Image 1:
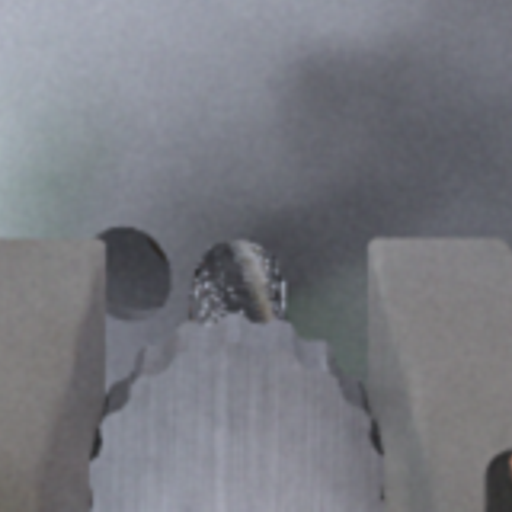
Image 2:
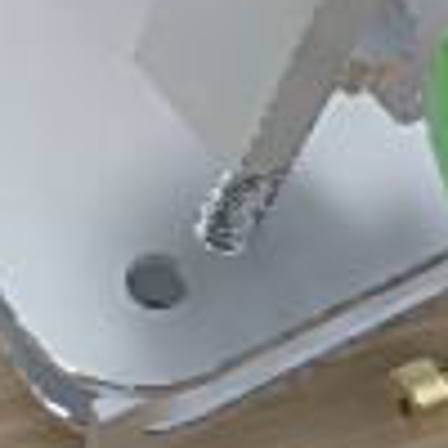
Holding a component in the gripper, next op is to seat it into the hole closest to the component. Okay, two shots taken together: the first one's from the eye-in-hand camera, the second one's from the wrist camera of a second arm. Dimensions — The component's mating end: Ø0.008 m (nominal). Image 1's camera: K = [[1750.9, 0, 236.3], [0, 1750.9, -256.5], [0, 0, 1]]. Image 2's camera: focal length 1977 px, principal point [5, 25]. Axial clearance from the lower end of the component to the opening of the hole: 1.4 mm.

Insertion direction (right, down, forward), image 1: [0.33, -0.04, 0.94]
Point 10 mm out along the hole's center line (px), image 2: [162, 245]
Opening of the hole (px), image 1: [126, 274]
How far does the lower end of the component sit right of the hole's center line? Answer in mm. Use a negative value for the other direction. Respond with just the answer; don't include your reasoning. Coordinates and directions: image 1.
+11.0
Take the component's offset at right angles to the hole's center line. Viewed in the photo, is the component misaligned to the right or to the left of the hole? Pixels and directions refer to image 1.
Right
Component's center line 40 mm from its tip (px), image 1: [237, 473]
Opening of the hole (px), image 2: [156, 280]
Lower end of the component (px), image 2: [221, 233]
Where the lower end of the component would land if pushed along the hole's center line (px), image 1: [242, 277]
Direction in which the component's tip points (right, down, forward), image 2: [-0.27, 0.71, 0.65]
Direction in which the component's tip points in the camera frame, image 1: [0.00, 0.00, 1.00]
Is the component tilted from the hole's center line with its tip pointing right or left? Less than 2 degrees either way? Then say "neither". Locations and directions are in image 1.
Left
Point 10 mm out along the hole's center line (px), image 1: [80, 312]
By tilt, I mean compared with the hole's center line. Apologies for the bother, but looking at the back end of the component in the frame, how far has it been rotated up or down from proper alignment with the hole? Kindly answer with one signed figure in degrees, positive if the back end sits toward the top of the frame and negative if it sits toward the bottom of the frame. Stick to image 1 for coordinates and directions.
+2°
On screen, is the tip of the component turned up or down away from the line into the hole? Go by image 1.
down
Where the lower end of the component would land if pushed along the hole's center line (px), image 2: [220, 238]
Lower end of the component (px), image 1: [237, 282]
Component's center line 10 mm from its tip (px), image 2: [247, 185]
